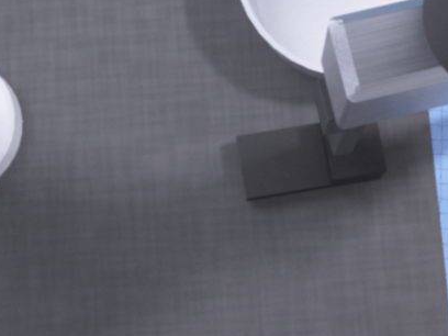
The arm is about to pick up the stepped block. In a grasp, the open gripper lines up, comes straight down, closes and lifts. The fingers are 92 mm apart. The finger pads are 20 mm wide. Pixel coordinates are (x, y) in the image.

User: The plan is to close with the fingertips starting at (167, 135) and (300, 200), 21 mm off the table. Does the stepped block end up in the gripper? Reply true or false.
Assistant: false
